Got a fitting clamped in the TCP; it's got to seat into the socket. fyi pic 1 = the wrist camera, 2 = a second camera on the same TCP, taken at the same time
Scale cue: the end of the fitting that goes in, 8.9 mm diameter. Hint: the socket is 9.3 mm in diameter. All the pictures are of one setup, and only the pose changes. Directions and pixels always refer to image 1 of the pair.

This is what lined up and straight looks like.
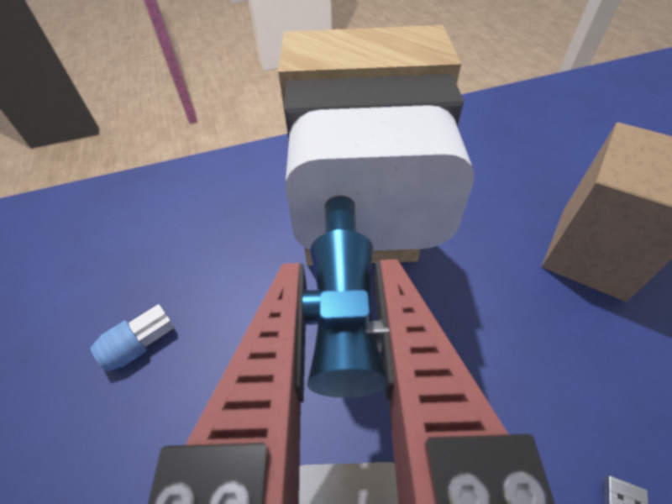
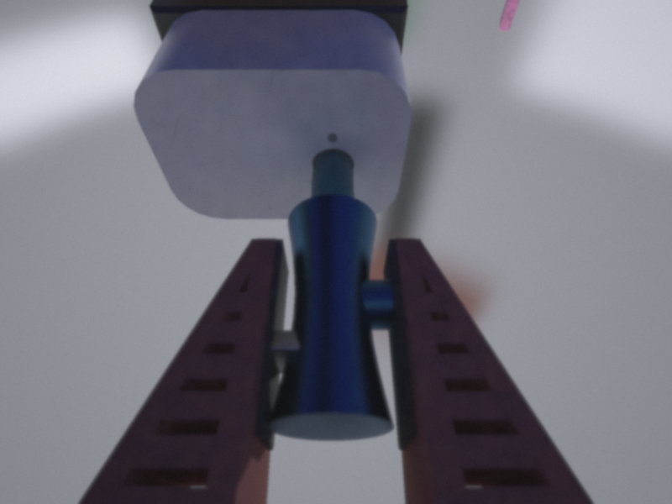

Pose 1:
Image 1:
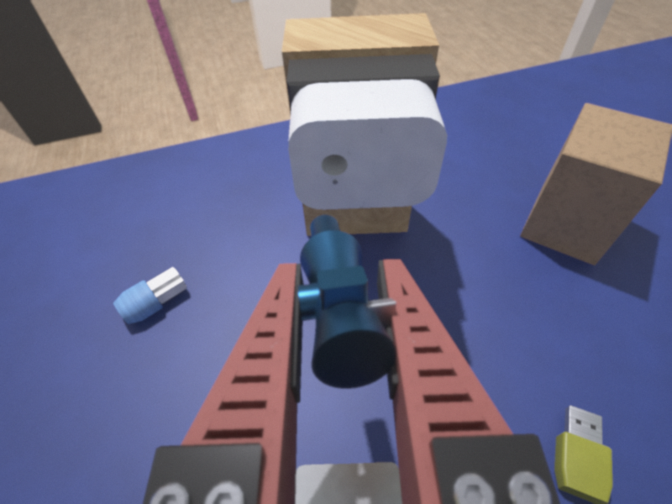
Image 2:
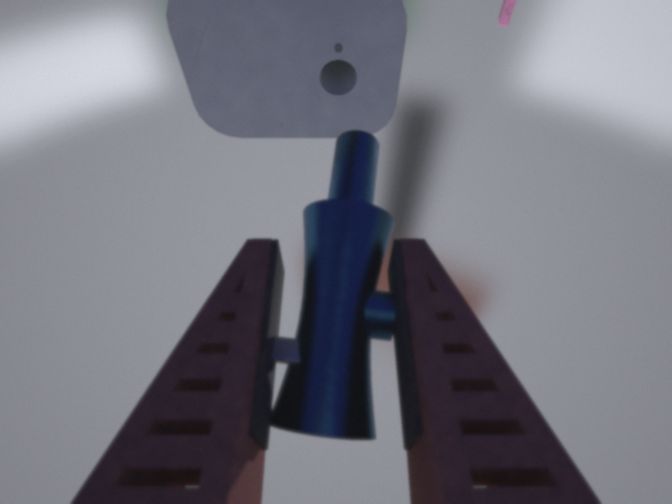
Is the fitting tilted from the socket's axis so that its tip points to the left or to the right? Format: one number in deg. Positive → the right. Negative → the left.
-7
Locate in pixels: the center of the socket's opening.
(334, 165)
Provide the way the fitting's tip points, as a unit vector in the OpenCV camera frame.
[-0.14, -0.55, 0.82]

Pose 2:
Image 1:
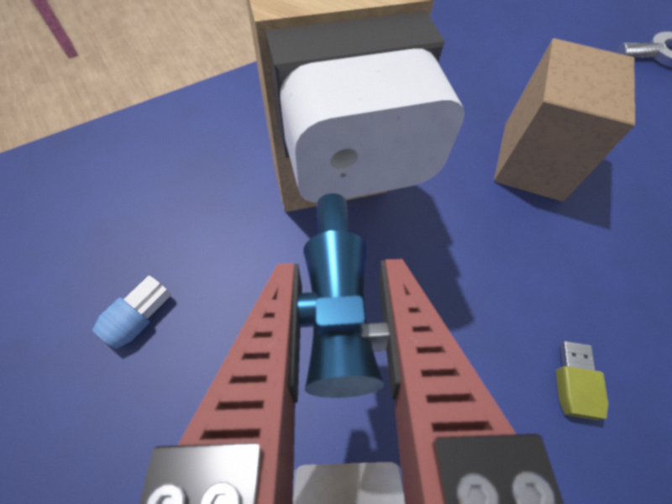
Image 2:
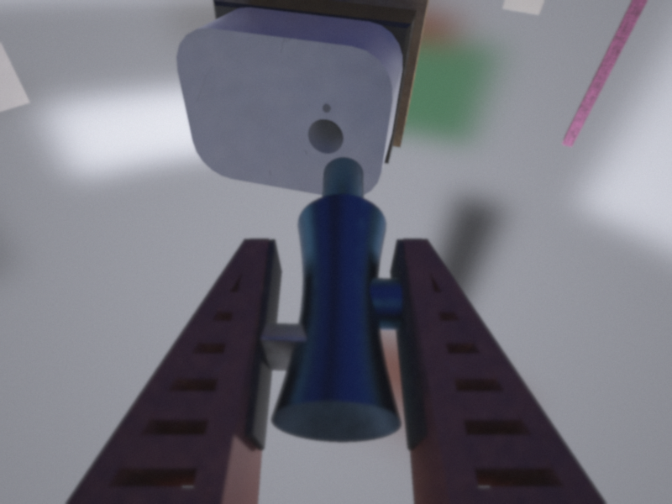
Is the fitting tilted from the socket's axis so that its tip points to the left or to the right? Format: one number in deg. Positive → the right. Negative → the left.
9
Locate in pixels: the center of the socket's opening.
(344, 159)
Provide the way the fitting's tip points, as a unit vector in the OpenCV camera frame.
[-0.06, -0.83, 0.56]
